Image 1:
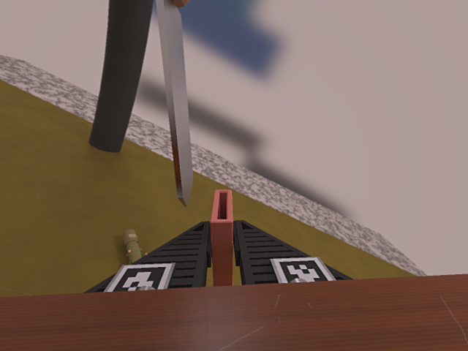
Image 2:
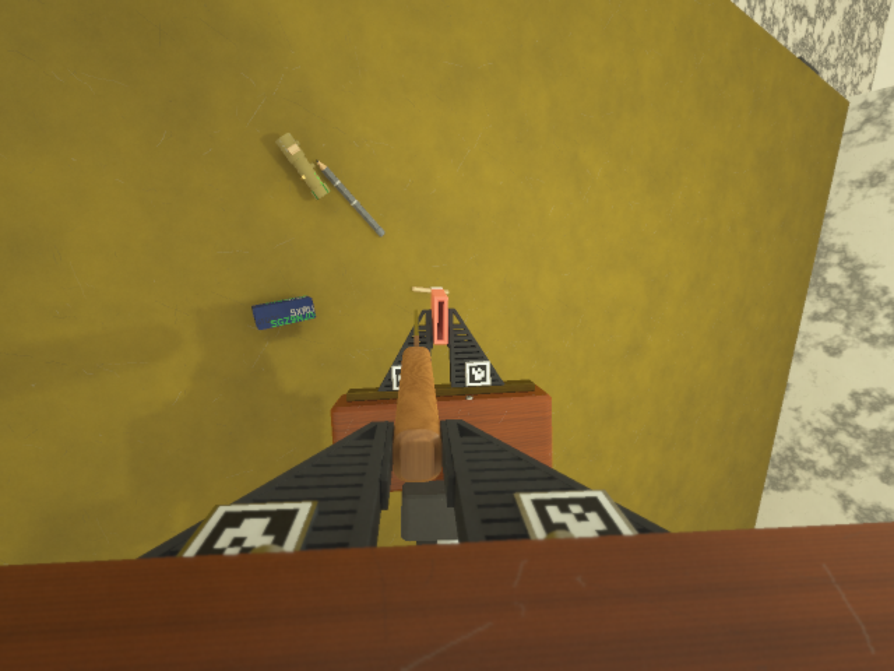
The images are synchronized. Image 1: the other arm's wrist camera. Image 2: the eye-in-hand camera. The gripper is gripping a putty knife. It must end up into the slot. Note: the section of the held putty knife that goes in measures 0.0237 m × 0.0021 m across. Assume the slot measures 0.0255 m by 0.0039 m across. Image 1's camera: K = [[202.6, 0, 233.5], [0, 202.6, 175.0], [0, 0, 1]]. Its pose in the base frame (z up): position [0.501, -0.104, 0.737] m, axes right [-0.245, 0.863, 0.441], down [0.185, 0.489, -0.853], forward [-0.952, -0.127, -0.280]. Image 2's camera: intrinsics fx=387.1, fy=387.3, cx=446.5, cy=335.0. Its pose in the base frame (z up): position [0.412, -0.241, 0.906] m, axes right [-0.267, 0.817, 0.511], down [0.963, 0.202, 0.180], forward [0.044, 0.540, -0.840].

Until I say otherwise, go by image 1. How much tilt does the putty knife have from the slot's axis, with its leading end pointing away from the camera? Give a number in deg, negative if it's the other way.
0.2
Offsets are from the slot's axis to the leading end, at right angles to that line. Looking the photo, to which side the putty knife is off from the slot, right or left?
Left
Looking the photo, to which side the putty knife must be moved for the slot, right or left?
Right
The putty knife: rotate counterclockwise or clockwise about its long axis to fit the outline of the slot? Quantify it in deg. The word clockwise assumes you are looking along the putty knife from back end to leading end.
0.0 degrees
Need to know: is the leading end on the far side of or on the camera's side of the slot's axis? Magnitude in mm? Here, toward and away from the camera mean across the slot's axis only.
0.6 mm to the camera's side
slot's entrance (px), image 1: [222, 203]
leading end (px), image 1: [187, 201]
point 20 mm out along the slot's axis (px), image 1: [221, 162]
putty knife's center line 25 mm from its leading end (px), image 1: [182, 146]
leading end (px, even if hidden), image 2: [416, 326]
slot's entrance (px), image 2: [440, 321]
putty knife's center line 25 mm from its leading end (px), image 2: [416, 335]
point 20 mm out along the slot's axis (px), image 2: [442, 328]
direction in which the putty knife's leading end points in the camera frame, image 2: [-0.08, -0.24, 0.97]
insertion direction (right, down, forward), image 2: [-0.08, -0.24, 0.97]
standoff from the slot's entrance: 2.5 mm
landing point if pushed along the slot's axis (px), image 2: [416, 325]
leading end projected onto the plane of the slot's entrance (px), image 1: [188, 206]
